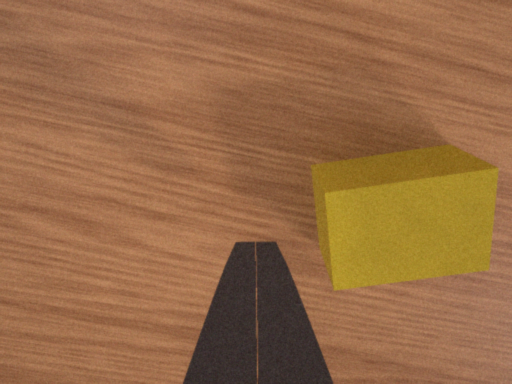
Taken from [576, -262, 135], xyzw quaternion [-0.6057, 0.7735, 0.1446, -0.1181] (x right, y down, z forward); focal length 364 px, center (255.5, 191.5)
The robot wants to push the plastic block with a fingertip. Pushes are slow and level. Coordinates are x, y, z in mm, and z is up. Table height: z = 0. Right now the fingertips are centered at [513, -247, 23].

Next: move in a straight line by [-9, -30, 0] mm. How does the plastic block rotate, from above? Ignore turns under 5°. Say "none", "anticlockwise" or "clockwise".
anticlockwise
